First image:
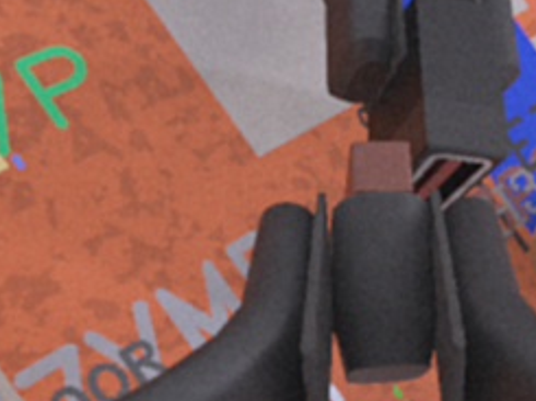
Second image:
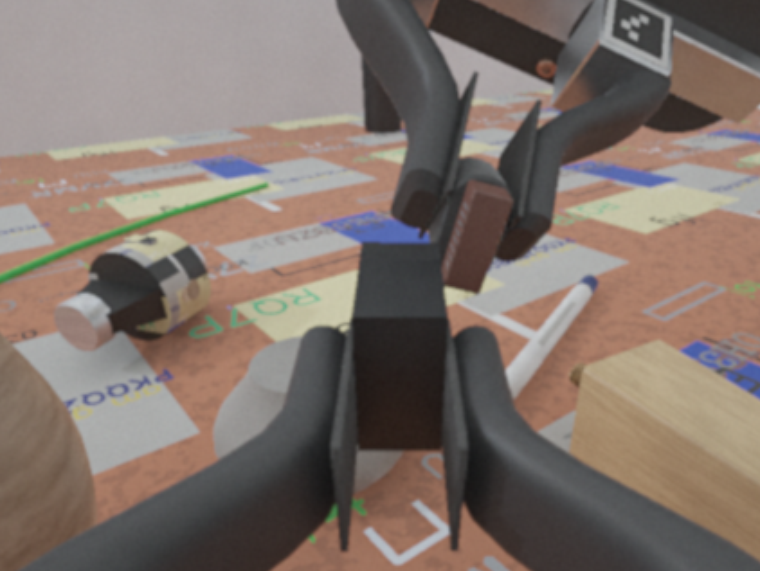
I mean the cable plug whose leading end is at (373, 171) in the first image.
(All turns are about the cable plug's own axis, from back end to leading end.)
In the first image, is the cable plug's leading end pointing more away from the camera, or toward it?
away
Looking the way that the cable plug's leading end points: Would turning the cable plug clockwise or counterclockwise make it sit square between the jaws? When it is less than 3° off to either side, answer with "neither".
counterclockwise
